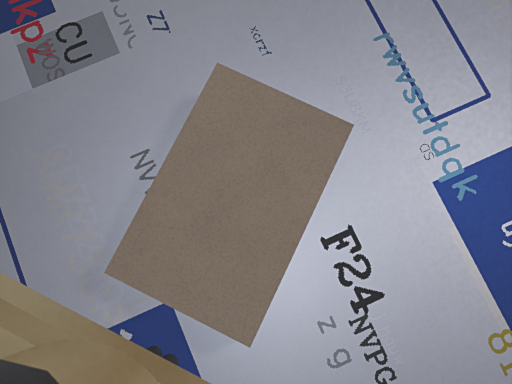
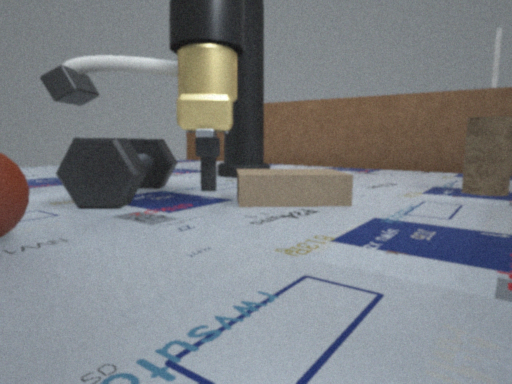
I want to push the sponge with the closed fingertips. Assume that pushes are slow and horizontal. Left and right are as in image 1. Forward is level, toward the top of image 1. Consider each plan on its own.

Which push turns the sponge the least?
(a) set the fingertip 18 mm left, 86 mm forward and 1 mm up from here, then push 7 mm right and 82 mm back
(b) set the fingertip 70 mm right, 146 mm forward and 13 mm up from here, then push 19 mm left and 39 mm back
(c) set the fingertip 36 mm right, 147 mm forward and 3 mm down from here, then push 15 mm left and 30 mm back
(b)

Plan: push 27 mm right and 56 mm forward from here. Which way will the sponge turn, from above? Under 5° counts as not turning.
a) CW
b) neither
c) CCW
b

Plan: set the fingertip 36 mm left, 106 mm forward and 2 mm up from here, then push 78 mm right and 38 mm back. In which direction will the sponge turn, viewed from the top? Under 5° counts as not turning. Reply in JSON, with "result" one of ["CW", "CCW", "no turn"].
{"result": "no turn"}
